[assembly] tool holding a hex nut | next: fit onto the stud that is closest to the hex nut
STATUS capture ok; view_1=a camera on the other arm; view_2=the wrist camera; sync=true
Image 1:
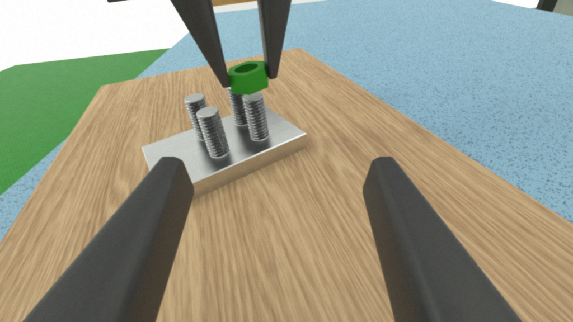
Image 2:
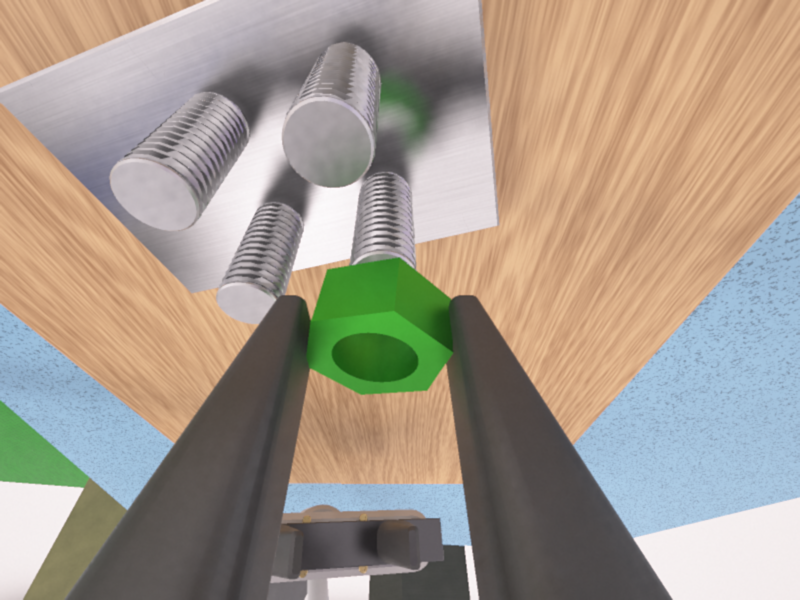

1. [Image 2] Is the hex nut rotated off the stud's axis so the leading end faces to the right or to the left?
Right
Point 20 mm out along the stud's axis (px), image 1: (247, 69)
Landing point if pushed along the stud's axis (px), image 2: (383, 281)
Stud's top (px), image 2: (382, 278)
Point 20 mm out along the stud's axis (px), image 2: (380, 351)
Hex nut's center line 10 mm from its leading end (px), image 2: (377, 344)
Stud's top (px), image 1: (252, 95)
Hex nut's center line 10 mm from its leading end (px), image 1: (247, 73)
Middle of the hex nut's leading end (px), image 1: (251, 86)
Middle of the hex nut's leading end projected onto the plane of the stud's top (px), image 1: (252, 96)
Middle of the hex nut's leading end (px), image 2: (382, 306)
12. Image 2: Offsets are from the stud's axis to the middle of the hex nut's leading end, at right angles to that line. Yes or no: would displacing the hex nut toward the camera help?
Yes
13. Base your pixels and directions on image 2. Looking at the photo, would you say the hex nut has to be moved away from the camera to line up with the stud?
No
